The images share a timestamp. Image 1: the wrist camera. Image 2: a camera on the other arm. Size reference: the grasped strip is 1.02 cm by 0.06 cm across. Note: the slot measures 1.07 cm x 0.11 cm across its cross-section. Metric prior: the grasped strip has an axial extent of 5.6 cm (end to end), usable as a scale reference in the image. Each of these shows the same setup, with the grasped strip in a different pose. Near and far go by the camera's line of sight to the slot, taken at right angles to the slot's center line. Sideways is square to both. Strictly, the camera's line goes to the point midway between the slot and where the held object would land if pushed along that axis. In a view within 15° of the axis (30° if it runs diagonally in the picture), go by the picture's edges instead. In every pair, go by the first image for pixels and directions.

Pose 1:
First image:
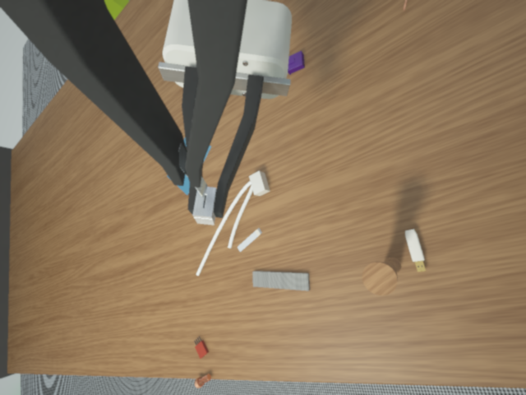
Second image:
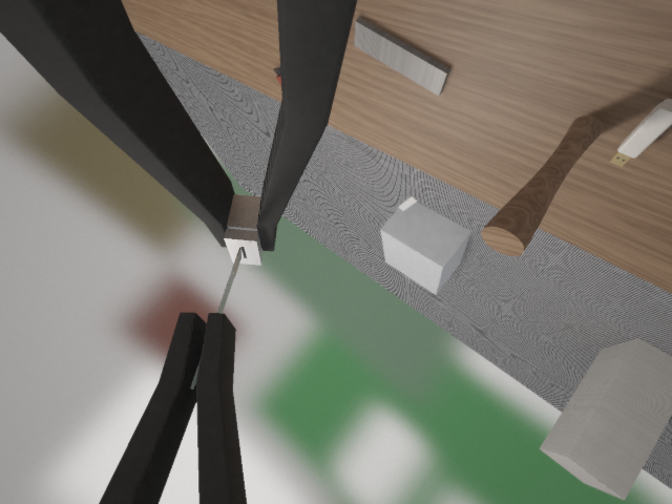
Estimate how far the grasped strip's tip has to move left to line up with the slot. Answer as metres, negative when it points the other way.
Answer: 0.003

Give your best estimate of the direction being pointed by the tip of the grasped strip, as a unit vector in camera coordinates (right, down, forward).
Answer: [0.06, 0.32, 0.95]

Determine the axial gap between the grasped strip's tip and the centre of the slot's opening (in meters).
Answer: 0.003

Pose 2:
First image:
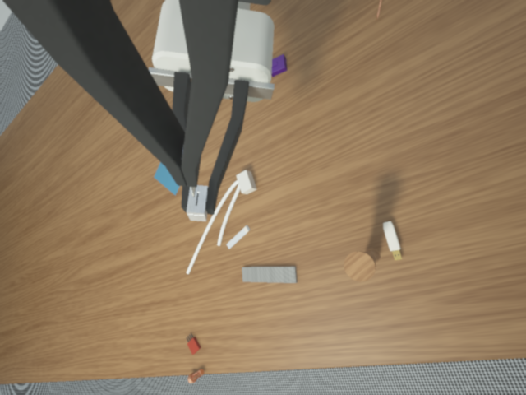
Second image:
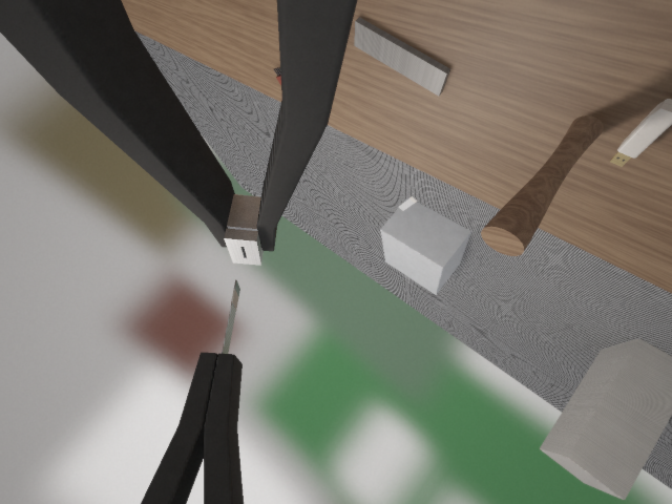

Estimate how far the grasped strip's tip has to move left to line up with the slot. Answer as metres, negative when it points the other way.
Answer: 0.000

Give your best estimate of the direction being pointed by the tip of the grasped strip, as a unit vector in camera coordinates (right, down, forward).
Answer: [-0.12, 0.32, 0.94]

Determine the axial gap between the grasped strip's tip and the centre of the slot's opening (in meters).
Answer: 0.016

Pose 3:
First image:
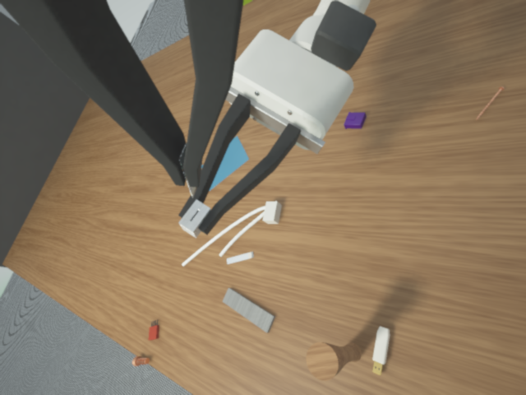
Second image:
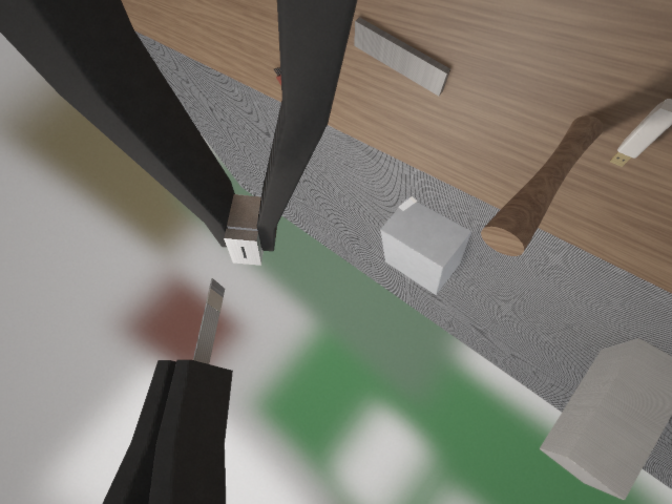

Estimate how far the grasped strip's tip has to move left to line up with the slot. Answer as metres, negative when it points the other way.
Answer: 0.006

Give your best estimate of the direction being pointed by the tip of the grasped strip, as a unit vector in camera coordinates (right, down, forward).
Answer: [-0.12, 0.32, 0.94]

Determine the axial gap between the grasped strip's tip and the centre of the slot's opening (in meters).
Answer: 0.020

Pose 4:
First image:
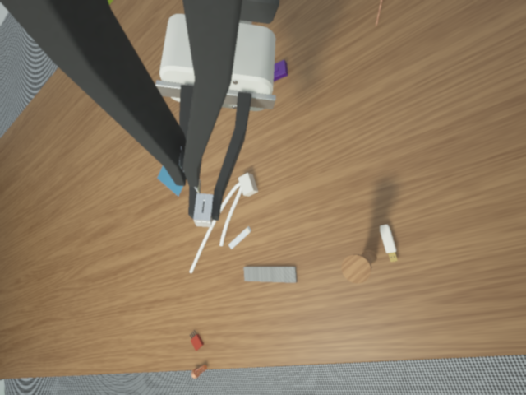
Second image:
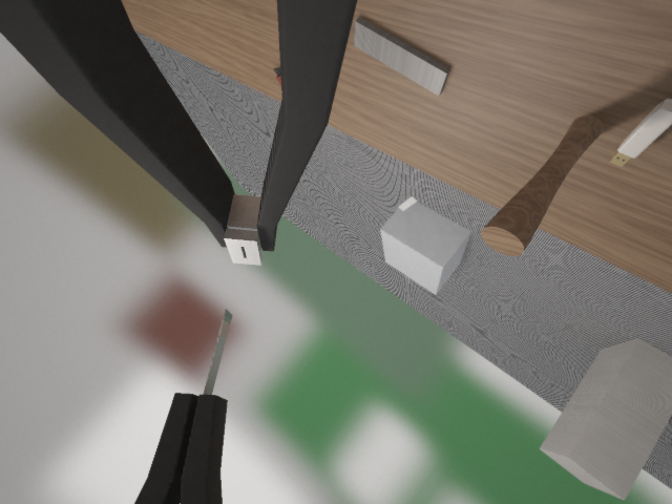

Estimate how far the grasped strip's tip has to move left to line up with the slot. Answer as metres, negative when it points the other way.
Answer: 0.001

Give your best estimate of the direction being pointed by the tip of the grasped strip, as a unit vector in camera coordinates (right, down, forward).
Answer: [-0.03, 0.23, 0.97]

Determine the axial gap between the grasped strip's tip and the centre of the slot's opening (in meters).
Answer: 0.030

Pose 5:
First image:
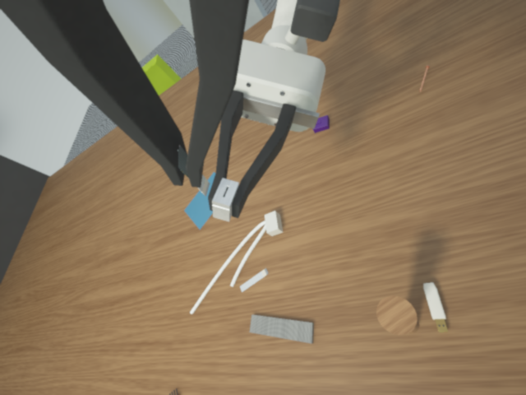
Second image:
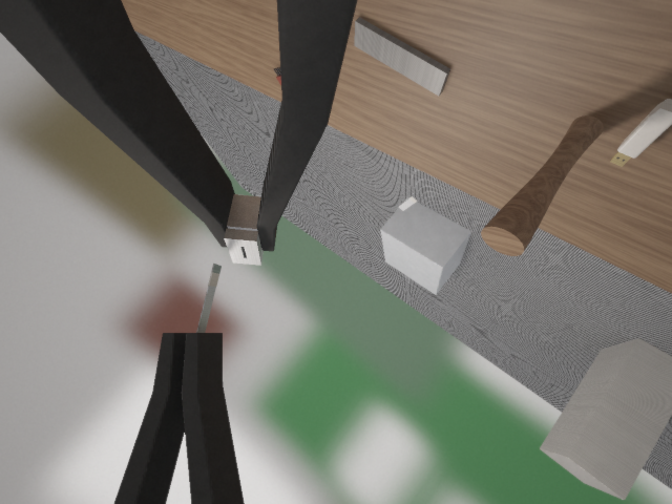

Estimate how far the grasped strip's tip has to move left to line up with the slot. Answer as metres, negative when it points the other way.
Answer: -0.013

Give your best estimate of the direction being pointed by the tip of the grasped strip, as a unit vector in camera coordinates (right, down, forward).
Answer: [0.10, 0.27, 0.96]

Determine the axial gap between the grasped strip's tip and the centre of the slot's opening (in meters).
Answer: 0.004

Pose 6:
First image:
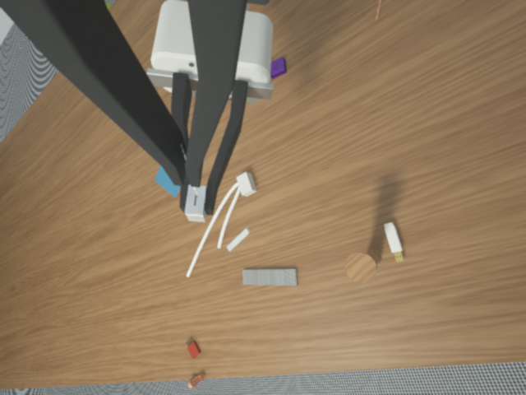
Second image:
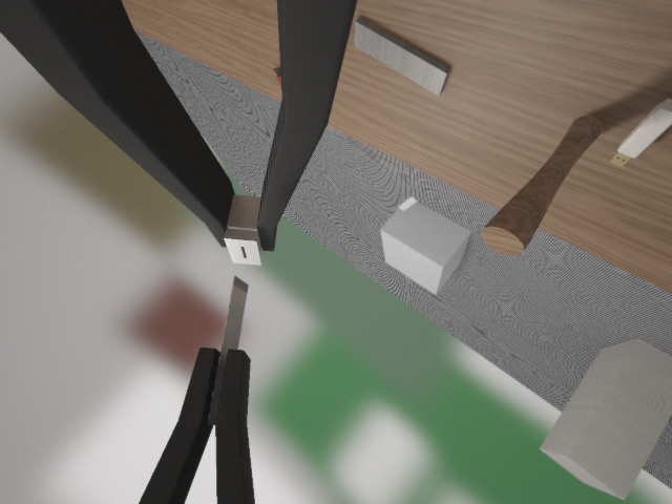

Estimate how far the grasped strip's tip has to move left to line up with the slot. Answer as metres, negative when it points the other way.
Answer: 0.001

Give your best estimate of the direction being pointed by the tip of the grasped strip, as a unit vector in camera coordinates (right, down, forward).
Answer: [-0.12, 0.32, 0.94]

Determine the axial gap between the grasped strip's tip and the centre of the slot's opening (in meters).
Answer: 0.014
